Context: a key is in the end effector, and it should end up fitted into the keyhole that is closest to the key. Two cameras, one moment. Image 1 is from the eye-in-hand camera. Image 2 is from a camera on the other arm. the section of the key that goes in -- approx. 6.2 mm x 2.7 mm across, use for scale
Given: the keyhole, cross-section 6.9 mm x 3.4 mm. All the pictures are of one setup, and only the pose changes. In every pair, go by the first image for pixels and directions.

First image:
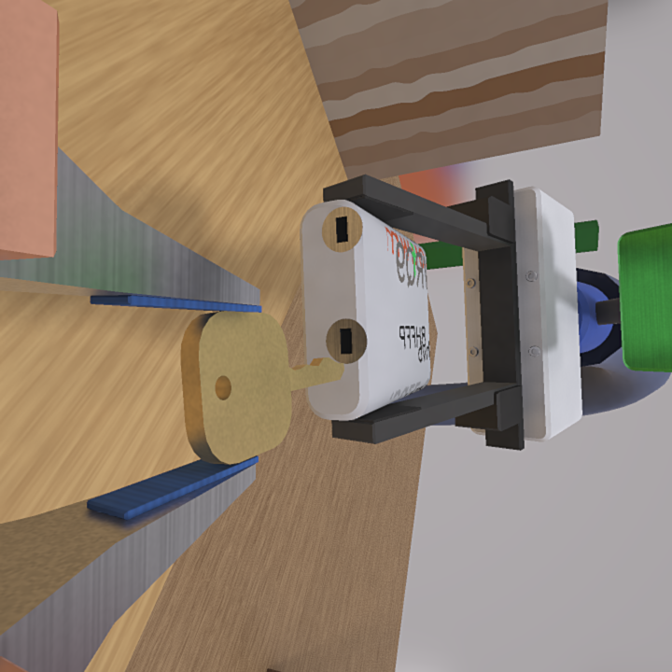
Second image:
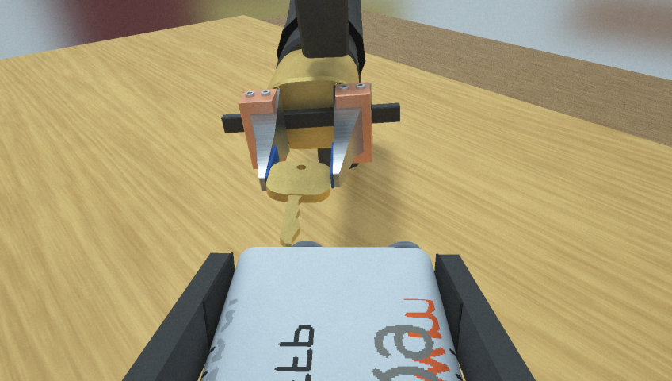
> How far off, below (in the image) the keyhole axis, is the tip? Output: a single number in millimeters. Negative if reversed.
6.5

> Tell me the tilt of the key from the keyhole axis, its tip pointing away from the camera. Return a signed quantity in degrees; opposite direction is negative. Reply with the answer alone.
0

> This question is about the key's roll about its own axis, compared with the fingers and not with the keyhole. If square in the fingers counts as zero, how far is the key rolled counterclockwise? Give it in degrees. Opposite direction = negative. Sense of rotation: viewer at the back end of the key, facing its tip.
7

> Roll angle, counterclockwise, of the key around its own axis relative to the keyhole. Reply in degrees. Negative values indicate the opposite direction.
3

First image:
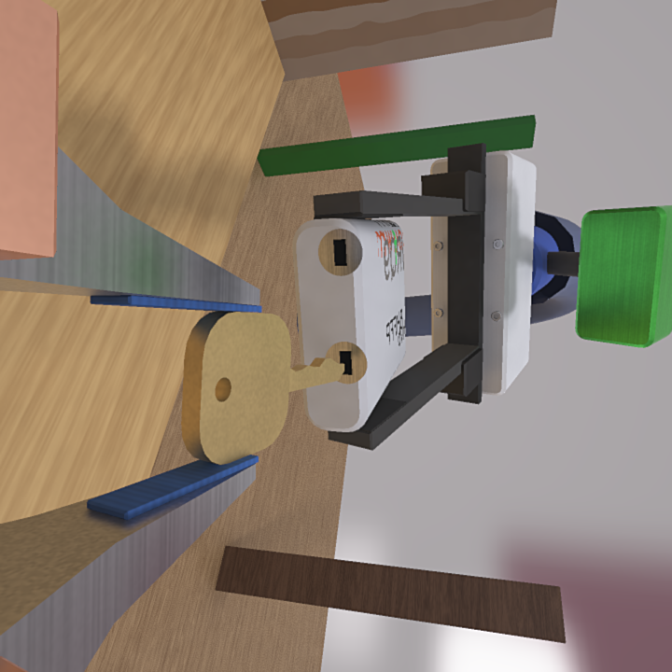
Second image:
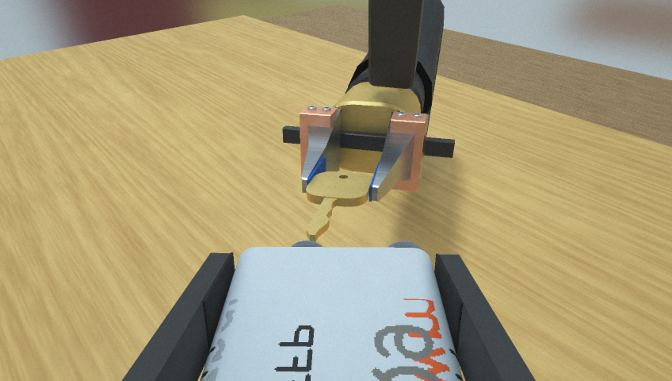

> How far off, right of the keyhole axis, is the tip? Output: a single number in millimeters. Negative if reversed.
0.5

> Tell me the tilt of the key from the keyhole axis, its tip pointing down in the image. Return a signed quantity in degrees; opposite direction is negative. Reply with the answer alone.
12

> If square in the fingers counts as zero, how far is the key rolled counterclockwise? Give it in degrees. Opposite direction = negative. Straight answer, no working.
-2

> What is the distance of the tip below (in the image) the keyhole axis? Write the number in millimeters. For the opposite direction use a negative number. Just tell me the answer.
-1.2

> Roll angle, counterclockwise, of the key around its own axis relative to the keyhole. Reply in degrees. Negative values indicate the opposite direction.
-2
